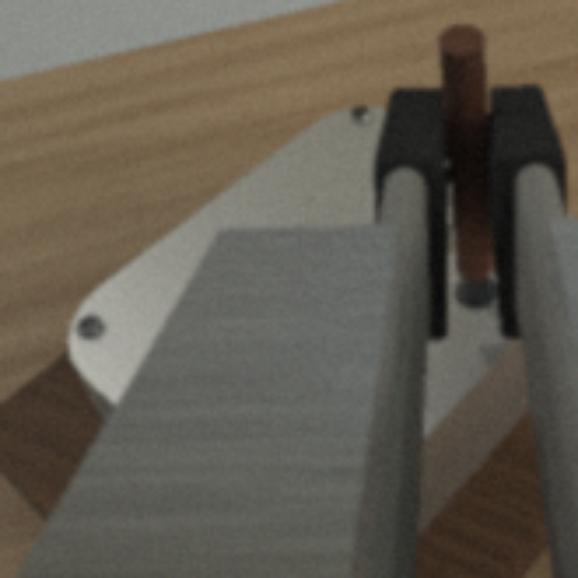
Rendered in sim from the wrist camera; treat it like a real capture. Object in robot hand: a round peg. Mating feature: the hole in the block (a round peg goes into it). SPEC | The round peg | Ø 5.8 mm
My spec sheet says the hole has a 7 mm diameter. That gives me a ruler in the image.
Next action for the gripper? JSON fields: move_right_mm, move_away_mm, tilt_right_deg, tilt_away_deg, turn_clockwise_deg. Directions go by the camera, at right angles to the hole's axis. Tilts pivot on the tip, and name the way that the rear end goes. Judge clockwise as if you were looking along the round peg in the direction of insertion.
{"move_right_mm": 0.1, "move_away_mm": -0.1, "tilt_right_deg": 1, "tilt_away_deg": 1, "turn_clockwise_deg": 0}
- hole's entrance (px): (475, 291)
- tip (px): (474, 266)
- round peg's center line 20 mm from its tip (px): (469, 178)
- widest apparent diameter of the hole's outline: 44 px
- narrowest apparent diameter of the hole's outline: 36 px
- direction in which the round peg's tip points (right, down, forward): [0.04, 0.73, 0.69]
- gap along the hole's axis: 6 mm
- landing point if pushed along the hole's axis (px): (475, 290)
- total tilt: 1°
